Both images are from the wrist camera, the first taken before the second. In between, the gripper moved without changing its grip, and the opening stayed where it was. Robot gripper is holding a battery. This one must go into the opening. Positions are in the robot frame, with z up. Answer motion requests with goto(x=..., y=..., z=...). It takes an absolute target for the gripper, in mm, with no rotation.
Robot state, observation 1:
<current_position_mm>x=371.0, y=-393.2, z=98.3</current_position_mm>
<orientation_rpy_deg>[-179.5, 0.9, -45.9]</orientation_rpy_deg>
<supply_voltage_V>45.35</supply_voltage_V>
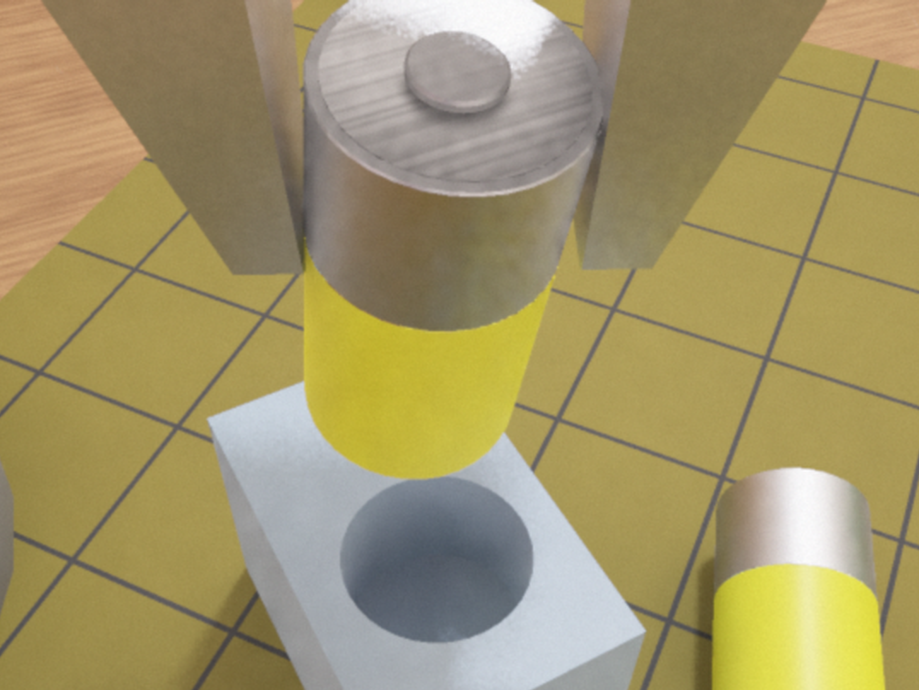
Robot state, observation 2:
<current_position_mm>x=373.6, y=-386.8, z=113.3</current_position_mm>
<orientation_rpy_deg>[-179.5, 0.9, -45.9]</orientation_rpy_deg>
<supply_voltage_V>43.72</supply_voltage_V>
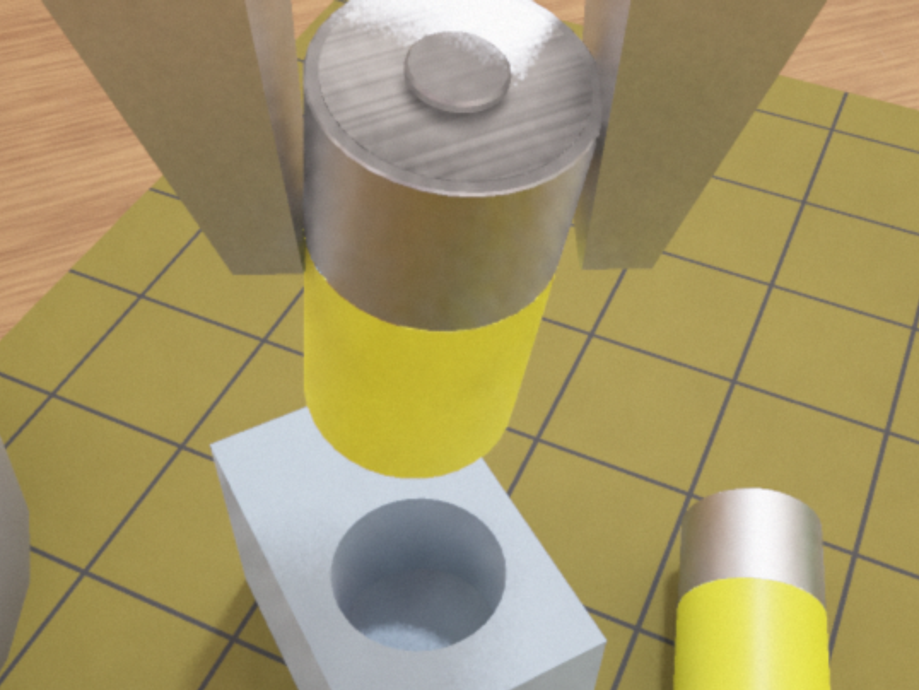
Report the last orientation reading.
[-179.5, 0.9, -45.9]
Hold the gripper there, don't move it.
goto(x=373.6, y=-386.8, z=113.3)
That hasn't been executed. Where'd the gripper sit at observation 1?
x=371.0, y=-393.2, z=98.3
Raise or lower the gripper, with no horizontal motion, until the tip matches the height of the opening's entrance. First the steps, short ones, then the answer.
Now at x=373.6, y=-386.8, z=113.3
Move by x=0.0, y=0.0, z=-42.5
x: 373.6 + 0.0 = 373.6
y: -386.8 + 0.0 = -386.8
z: 113.3 - 42.5 = 70.8
=> goto(x=373.6, y=-386.8, z=70.8)
